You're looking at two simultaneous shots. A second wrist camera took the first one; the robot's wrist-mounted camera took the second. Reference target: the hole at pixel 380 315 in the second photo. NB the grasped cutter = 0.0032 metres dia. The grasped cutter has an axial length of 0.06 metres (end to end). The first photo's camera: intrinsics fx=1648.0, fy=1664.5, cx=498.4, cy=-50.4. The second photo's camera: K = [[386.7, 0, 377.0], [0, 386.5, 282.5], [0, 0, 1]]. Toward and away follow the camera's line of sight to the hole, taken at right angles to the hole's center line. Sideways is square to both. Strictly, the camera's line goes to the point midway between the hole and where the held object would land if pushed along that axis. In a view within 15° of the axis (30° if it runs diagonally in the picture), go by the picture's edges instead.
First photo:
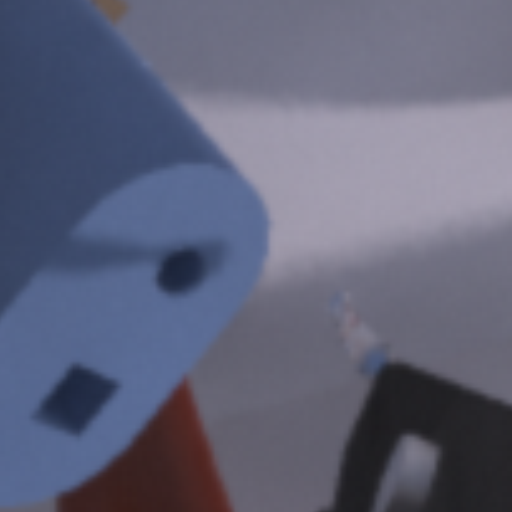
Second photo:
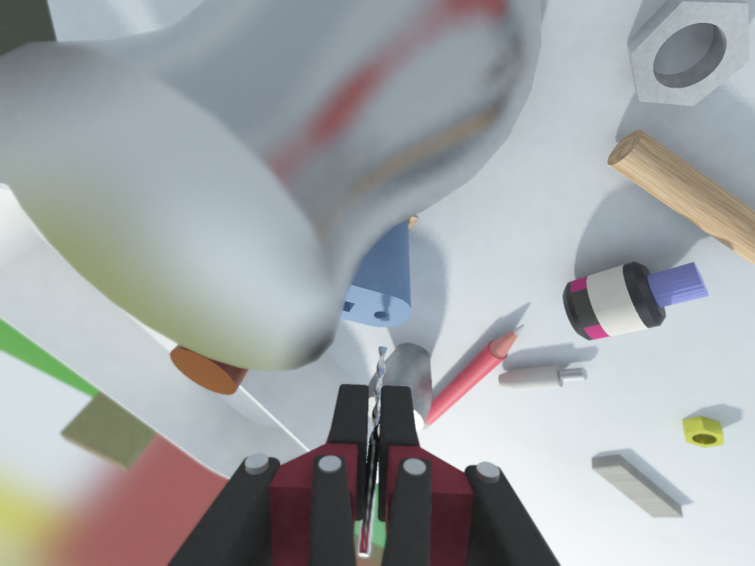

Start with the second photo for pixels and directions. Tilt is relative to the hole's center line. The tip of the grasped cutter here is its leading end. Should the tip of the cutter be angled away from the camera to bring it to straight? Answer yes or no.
no

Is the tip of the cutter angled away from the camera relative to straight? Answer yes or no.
yes

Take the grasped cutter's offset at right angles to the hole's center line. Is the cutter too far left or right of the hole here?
right

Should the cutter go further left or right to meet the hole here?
left

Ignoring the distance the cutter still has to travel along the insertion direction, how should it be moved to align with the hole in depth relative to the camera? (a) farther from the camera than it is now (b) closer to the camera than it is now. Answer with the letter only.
b

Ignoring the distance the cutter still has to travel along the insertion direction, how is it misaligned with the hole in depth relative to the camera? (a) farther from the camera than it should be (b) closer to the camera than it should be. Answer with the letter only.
a

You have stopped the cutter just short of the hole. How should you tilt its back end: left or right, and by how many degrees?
Right, 3.8°

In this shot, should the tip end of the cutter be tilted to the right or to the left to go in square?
It should be tilted to the left.

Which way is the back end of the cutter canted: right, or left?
It's canted left.
